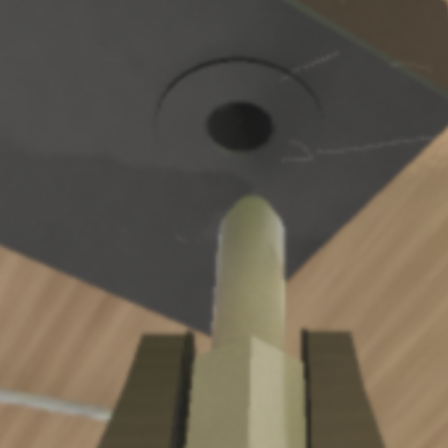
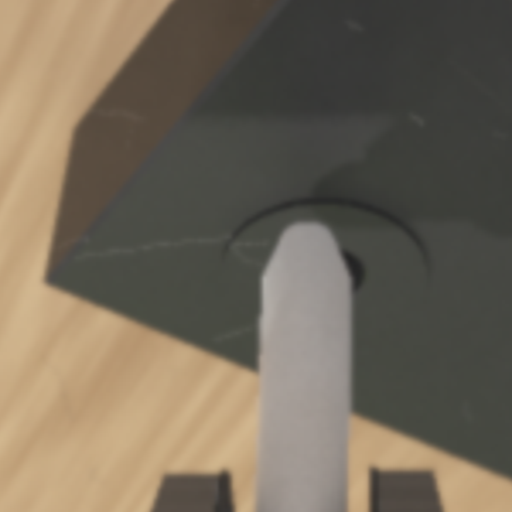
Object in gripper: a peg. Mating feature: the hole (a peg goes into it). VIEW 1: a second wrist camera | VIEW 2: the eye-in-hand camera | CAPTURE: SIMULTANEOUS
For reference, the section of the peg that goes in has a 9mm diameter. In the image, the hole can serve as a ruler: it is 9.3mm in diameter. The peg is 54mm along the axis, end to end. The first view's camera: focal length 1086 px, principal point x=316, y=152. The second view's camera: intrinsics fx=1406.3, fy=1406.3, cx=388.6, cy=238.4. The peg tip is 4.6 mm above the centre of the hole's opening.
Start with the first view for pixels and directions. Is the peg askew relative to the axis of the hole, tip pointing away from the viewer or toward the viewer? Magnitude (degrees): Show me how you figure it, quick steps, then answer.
If it were straight, the peg would be seen about 44° from end-on
It's seen about 33° from end-on
Its back end leans 44 - 33 = 11° toward the viewer, so its tip points away from the viewer
=> 11° away
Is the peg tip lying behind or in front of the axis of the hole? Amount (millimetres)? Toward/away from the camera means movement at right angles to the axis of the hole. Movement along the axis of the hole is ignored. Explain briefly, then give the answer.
The first view: tip at x=252, y=210, hole at x=240, y=129
The second view: tip at x=307, y=236, hole at x=324, y=277
Let g be the gap along the axis, d the offset away from the first view's camera, and s the offset to the right in the first view
s ≈ 2.1 mm
In the first view it looks 11.7 mm out along the axis: 0.64 g + 0.77 d - 0.01 s = 11.7
In the second view it looks -4.3 mm out along the axis: 0.74 g - 0.67 d - 0.02 s = -4.3
Solving: g = 4.6 mm, d = 11.4 mm
=> 11.4 mm behind
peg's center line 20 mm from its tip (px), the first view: x=249, y=295
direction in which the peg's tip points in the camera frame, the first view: [-0.03, -0.50, 0.86]
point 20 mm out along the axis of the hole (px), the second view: x=322, y=419
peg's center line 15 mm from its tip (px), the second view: x=304, y=361
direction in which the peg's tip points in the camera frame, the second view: [-0.01, -0.84, 0.55]
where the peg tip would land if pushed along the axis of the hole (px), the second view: x=308, y=205
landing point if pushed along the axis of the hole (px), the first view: x=252, y=189
